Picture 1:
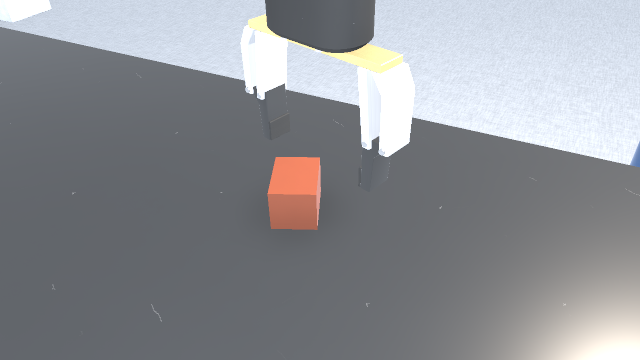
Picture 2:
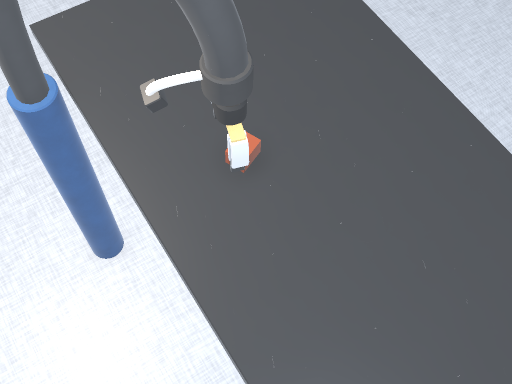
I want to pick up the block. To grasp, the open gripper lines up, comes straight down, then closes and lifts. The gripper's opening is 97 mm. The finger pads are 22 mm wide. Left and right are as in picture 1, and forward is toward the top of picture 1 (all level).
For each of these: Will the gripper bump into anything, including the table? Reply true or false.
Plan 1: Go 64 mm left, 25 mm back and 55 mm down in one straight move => true
